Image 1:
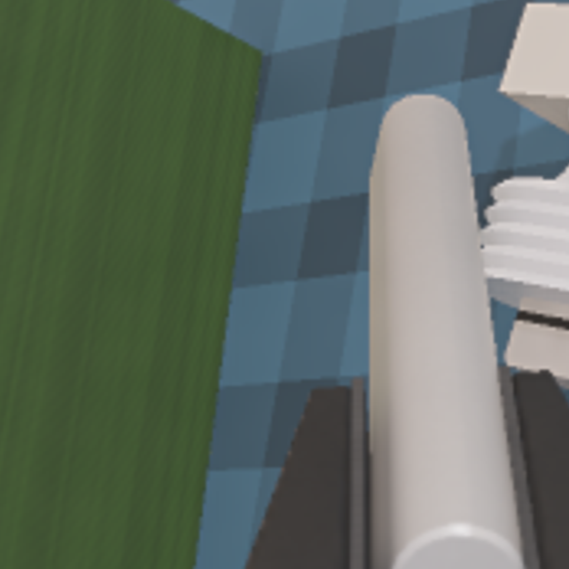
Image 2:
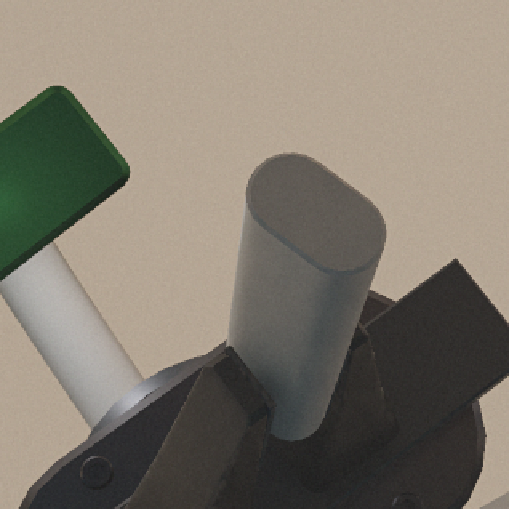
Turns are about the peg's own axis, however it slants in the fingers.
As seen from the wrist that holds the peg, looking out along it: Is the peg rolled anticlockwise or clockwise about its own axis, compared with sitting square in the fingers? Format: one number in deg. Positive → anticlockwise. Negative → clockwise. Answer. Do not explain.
-15
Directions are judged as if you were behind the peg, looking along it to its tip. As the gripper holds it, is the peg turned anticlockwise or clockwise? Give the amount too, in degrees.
15° clockwise
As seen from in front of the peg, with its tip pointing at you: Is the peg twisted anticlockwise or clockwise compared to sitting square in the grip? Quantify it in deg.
15° anticlockwise
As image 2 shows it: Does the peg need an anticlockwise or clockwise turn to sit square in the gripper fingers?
Clockwise
